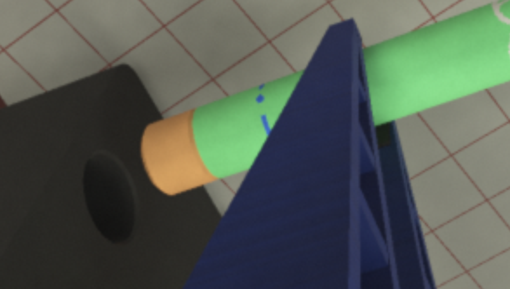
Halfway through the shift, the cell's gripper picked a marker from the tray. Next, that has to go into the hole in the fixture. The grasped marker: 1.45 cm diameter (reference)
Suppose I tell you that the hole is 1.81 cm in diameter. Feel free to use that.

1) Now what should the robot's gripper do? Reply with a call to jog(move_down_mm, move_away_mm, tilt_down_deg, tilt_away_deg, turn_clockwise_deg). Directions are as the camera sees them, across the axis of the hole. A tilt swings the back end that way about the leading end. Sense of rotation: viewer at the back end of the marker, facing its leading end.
jog(3.9, 0.9, 0, 0, 0)
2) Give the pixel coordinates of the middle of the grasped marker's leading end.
(158, 160)
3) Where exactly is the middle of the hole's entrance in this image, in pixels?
(112, 196)
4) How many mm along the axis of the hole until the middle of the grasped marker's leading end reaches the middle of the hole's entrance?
12.0 mm
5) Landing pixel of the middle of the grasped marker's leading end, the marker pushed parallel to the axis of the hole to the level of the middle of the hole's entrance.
(104, 178)
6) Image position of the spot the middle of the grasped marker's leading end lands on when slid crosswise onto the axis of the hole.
(166, 178)
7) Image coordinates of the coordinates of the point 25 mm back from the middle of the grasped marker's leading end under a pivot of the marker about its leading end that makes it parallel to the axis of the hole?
(274, 119)
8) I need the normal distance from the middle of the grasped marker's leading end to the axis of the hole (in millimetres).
4.0
